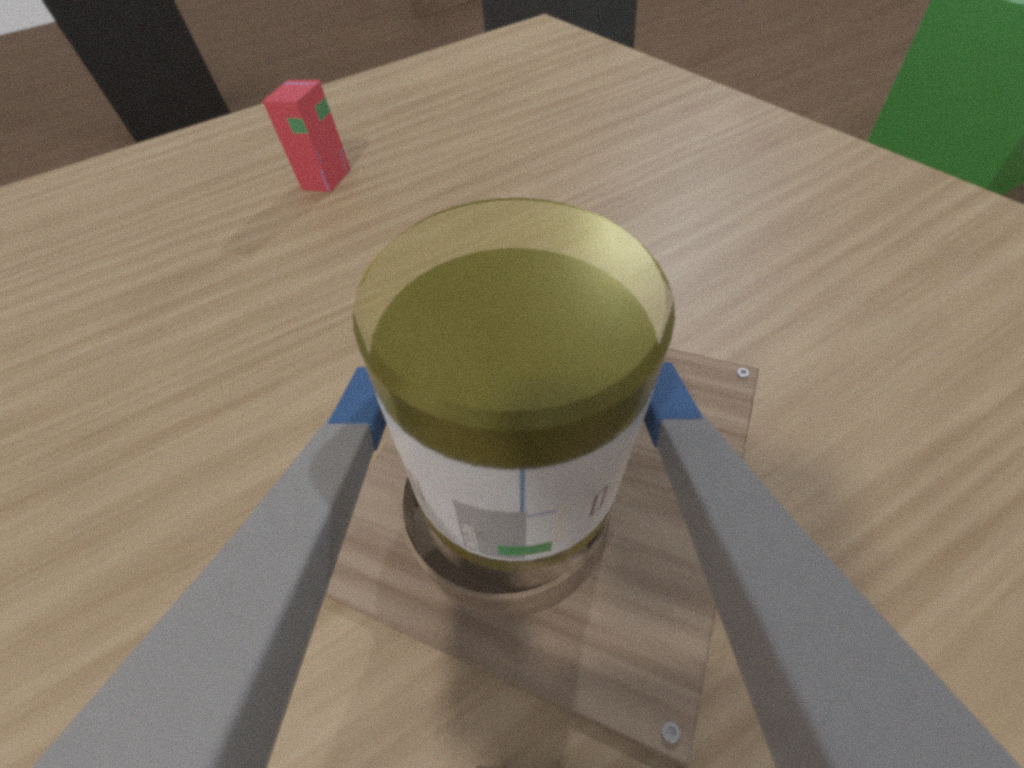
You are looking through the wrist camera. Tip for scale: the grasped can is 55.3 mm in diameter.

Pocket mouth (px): [503, 487]
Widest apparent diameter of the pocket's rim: 207 px
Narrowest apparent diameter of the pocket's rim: 186 px
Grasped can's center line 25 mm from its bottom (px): [515, 426]
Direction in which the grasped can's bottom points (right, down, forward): [0.01, 0.59, 0.80]
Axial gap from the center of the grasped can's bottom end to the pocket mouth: 9 mm
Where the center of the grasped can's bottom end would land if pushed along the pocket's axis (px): [518, 488]
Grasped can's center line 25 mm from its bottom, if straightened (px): [507, 423]
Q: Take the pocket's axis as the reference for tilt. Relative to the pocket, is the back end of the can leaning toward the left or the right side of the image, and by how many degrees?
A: Toward the right side, 4 degrees
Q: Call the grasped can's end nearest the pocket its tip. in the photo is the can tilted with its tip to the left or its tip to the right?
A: left
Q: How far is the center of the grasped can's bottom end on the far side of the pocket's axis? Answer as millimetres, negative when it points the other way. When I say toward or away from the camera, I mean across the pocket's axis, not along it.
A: -1
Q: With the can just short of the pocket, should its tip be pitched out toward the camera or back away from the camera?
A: Out toward the camera
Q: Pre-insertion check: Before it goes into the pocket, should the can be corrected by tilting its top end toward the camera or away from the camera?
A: Its top end should be tilted 3° away from the camera.
